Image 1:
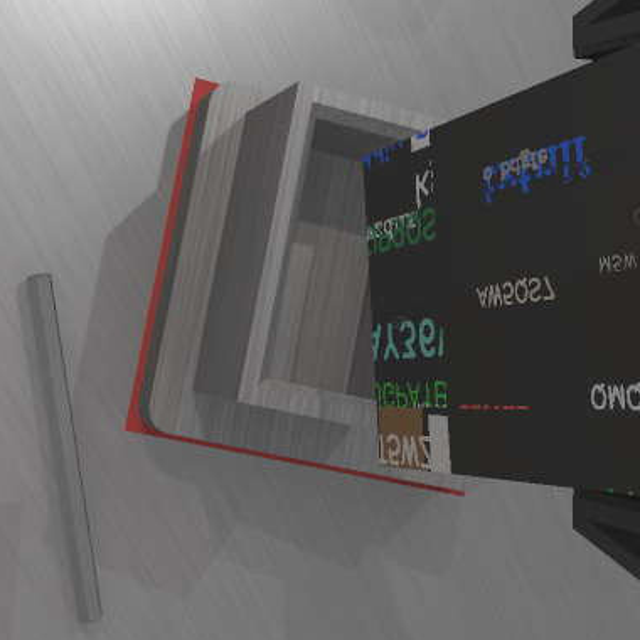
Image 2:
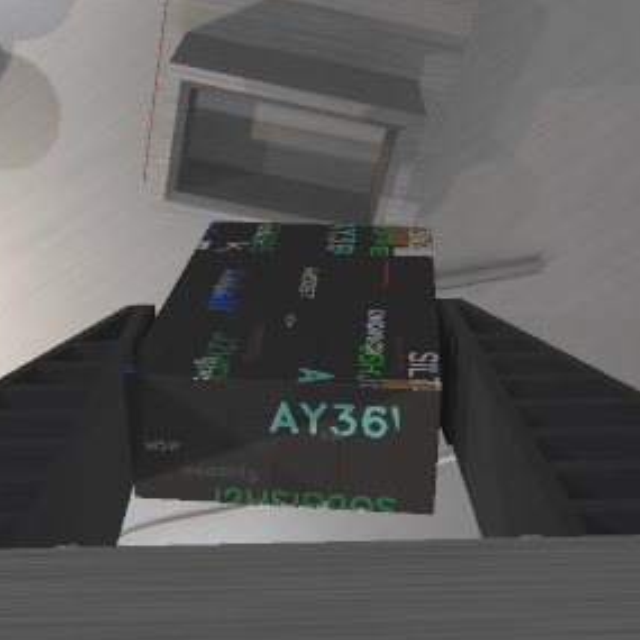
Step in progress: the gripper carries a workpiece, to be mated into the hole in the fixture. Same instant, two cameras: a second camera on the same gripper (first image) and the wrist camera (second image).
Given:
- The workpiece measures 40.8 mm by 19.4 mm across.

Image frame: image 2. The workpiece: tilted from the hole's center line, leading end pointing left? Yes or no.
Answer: no
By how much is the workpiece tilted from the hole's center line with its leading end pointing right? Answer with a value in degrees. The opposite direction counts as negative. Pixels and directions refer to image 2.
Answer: +4
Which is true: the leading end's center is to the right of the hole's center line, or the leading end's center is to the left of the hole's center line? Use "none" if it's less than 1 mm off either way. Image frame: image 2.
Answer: right
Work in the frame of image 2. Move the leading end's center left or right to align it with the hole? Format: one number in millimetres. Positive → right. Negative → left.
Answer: -9.3
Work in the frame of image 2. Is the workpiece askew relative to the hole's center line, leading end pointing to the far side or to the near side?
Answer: far side
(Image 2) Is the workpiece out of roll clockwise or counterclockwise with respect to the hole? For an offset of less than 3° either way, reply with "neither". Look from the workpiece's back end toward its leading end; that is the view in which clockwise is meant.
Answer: counterclockwise
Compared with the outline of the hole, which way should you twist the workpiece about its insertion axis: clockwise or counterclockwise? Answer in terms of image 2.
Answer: Twist it clockwise.
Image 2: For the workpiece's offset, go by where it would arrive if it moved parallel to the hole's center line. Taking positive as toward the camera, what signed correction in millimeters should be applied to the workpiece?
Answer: +6.6 mm
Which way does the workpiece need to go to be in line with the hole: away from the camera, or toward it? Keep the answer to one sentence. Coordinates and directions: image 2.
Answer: It needs to go toward the camera.
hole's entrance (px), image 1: (361, 260)
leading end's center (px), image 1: (433, 308)
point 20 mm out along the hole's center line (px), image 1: (420, 253)
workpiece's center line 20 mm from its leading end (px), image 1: (536, 294)
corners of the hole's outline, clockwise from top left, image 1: (320, 115), (448, 149), (402, 406), (270, 378)
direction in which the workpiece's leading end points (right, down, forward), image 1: [-0.29, 0.12, 0.95]
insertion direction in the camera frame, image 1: [-0.20, 0.05, 0.98]
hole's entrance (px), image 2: (283, 165)
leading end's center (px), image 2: (320, 272)
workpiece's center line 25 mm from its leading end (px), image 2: (307, 328)
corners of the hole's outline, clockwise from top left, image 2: (189, 90), (398, 134), (371, 234), (173, 194)
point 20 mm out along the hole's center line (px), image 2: (278, 201)
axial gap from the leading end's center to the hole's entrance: 36.6 mm
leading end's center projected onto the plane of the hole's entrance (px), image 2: (322, 196)
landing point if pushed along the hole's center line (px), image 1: (322, 311)
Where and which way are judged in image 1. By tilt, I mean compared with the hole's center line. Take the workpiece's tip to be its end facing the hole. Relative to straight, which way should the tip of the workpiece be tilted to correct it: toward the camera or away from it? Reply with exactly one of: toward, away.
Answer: away
